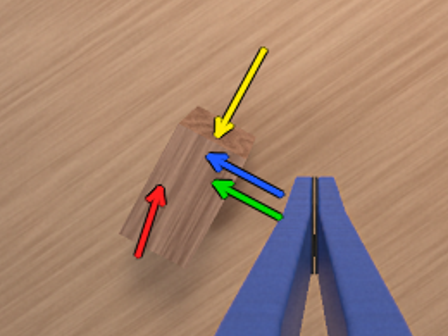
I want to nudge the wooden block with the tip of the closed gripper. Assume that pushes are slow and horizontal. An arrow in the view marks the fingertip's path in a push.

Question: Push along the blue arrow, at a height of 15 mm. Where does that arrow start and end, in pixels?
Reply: From (280, 194) to (209, 156)

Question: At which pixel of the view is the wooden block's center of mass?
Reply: (192, 181)

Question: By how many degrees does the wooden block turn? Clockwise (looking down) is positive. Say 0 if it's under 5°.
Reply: -35
